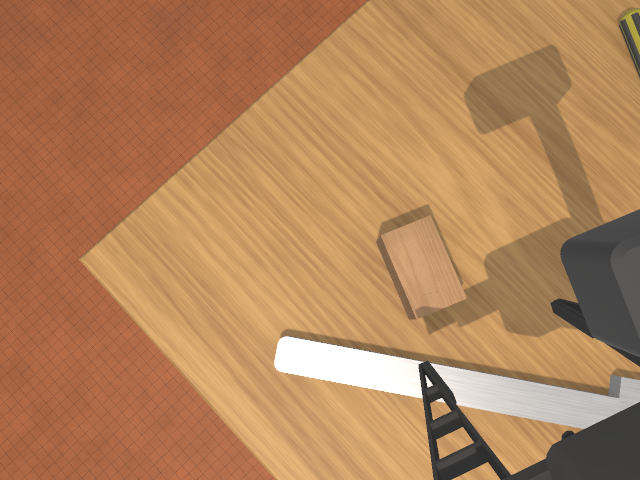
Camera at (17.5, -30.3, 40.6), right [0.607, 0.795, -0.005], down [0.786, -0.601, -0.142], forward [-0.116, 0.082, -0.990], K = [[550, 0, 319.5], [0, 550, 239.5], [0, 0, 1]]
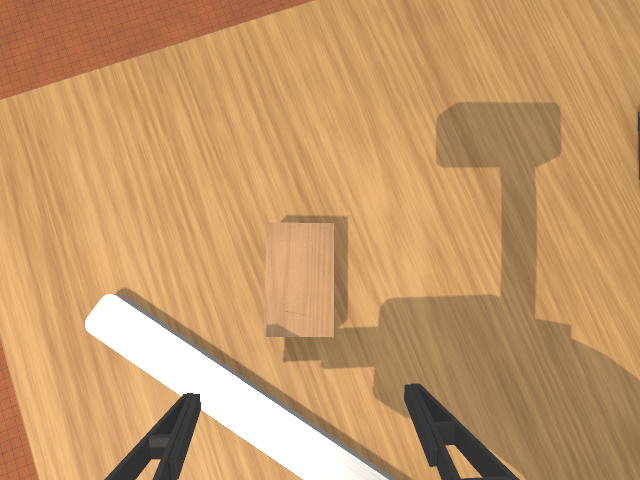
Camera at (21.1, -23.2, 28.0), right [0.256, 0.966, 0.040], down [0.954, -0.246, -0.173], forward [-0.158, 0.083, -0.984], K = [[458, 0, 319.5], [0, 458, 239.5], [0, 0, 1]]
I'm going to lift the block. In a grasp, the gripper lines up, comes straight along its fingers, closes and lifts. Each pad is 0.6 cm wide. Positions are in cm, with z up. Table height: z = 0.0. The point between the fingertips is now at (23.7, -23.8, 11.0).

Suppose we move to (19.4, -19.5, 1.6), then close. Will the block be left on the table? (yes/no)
yes

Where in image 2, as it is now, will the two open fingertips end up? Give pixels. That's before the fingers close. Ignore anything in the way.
(293, 278) and (417, 274)

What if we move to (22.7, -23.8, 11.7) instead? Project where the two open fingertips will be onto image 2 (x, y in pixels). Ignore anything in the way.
(190, 376) and (400, 368)

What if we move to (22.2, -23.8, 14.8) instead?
(160, 369) and (418, 359)

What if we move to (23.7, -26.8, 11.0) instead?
(114, 425) and (322, 416)

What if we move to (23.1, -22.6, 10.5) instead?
(230, 373) and (424, 365)

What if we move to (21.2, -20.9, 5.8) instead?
(272, 312) and (421, 307)

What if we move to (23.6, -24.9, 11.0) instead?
(168, 407) and (373, 398)

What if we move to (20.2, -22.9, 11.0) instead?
(203, 299) and (399, 292)

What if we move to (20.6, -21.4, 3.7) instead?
(262, 306) and (398, 301)
